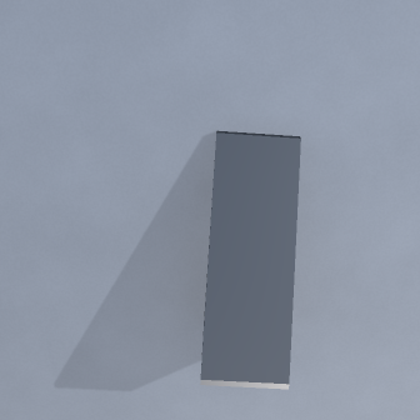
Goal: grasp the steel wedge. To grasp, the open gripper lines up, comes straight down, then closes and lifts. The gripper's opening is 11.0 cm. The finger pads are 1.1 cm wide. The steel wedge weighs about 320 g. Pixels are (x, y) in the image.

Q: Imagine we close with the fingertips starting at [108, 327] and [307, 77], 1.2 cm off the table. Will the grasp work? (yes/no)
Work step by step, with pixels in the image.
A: Way in: clear.
The fingers overlap it by 0.4 cm from their tips.
They meet a corner or a slope.
That's too steep for friction to hold.
Answer: no
